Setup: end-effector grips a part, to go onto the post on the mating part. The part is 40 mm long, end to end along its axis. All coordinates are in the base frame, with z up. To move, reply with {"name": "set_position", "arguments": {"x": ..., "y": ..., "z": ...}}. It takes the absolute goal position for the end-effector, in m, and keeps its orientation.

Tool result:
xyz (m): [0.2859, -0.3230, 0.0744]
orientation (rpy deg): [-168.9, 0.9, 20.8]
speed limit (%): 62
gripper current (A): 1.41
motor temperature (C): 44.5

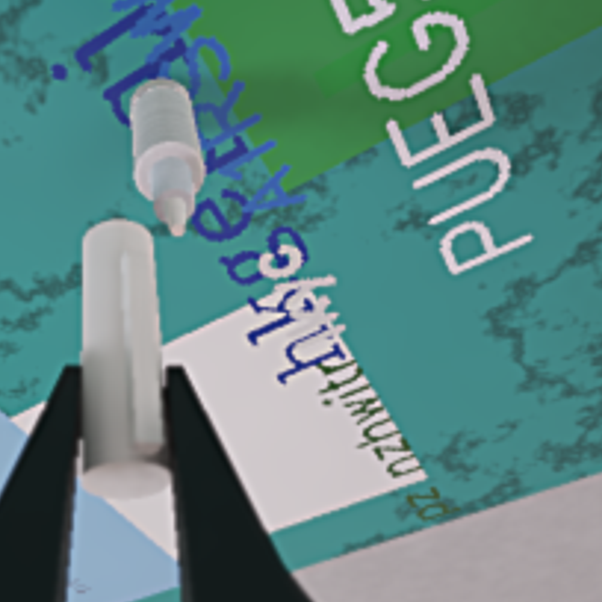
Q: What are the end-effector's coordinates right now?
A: [0.2859, -0.3230, 0.0744]
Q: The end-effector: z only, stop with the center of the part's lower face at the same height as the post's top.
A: {"name": "set_position", "arguments": {"x": 0.2859, "y": -0.3230, "z": 0.0732}}
